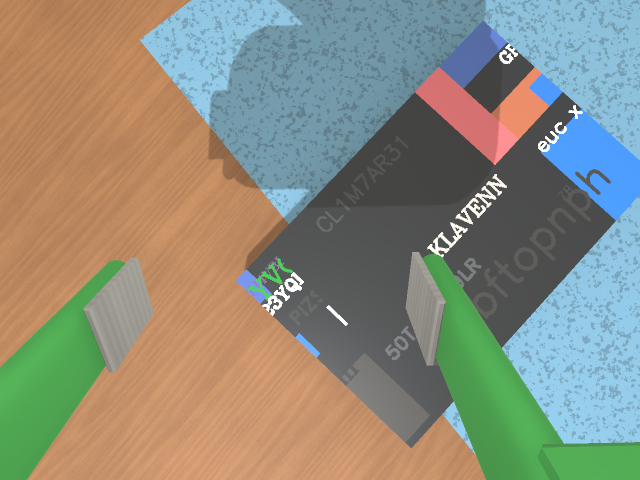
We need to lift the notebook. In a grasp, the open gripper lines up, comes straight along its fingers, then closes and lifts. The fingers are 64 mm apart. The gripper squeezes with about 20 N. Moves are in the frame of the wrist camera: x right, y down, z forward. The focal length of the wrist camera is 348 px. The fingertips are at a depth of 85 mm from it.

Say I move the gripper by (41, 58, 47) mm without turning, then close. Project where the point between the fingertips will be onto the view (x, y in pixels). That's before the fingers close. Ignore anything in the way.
(401, 421)

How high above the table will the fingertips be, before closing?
12 mm

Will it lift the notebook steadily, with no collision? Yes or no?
No
